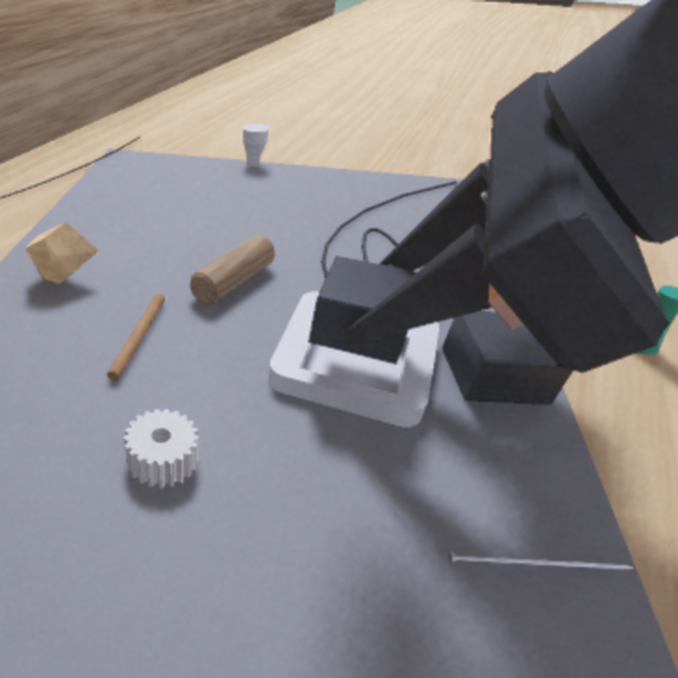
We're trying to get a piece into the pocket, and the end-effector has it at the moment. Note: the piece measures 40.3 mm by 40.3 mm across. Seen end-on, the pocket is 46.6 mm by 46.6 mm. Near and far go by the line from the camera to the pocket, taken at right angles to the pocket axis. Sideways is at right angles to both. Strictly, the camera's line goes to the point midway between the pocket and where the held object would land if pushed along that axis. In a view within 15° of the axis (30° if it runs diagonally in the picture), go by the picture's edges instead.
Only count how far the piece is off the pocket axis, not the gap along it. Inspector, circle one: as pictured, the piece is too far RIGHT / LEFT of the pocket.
Left
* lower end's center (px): (358, 330)
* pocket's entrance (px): (356, 352)
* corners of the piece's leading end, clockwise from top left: (327, 301), (405, 318), (394, 364), (309, 343)
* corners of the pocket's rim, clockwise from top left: (320, 316), (410, 337), (398, 394), (298, 368)
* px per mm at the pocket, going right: 2.1
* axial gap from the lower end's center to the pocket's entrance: 14.3 mm
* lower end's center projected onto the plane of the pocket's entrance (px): (352, 353)
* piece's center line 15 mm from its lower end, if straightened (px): (365, 304)
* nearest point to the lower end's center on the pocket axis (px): (362, 329)
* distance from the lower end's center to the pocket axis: 2.5 mm
